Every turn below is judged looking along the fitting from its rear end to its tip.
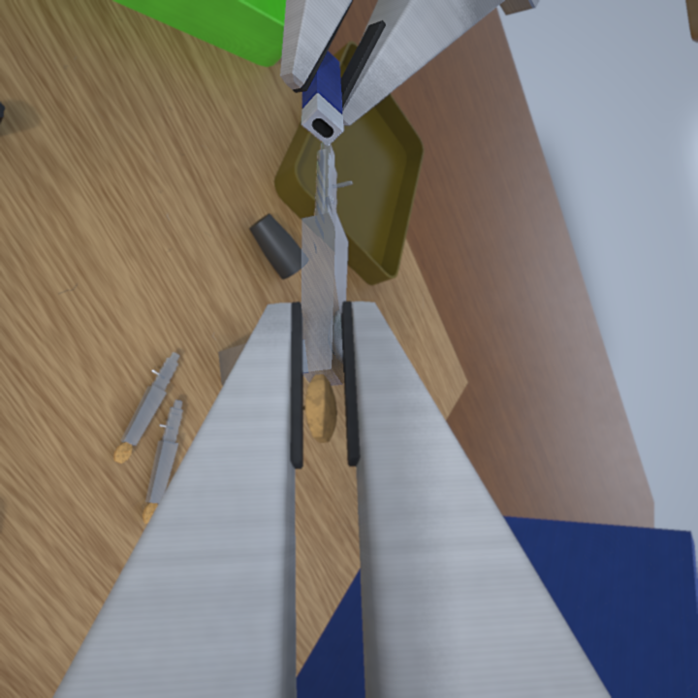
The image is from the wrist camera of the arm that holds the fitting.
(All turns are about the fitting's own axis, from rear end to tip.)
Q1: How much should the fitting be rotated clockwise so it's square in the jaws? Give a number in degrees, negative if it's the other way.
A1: 18

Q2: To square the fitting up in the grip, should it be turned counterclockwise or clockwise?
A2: Clockwise
